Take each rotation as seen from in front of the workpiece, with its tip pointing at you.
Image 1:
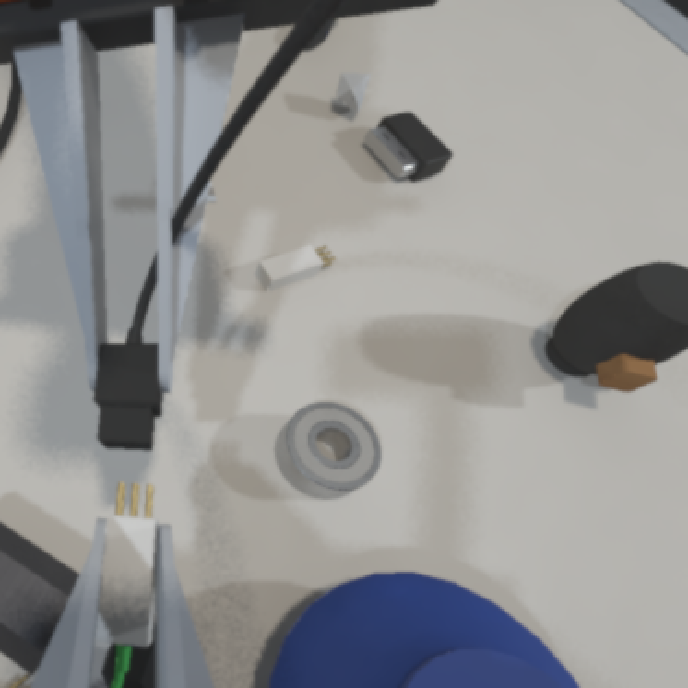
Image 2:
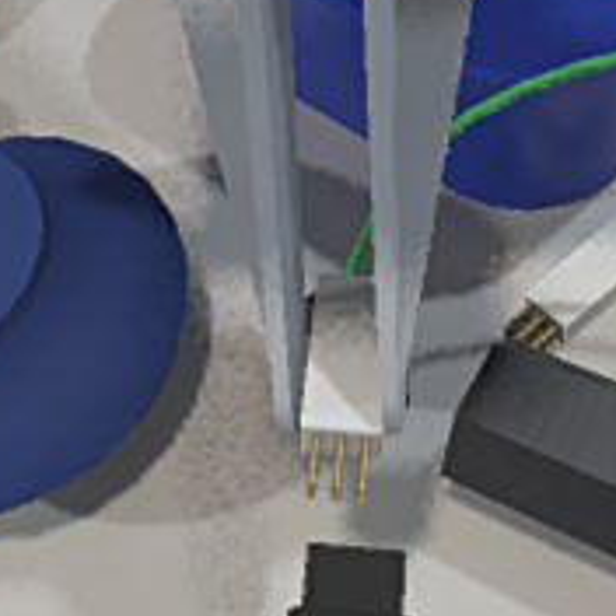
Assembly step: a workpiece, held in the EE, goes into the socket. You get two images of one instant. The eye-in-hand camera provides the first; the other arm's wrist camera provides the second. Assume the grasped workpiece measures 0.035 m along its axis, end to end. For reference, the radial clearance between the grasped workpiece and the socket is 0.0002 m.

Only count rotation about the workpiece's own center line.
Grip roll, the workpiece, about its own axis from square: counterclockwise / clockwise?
clockwise
